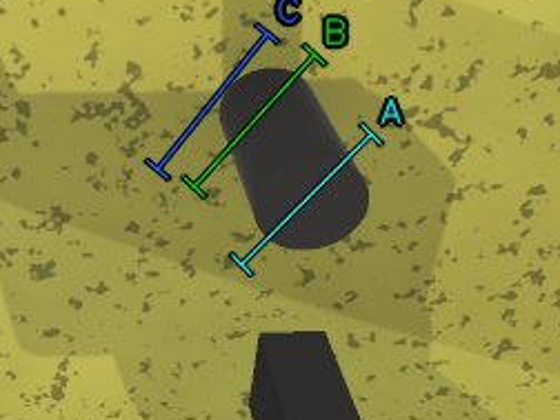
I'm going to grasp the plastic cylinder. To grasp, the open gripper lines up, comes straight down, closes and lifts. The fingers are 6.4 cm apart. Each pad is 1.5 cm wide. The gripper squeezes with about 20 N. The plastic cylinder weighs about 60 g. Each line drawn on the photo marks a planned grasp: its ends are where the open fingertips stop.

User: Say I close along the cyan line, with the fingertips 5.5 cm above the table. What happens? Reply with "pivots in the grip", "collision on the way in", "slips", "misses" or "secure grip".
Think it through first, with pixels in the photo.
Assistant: Open fingertips: (241, 264) and (371, 134)
Way in: clear.
The fingers overlap it by 0.6 cm from their tips.
Width at the pads: 3.6 cm
Once gripped, the pads press on it head-on.
Weight: about 60 g
Center of mass: (287, 153), 0.2 cm horizontally from the middle of where it's gripped
The pads can hold that.
Answer: secure grip
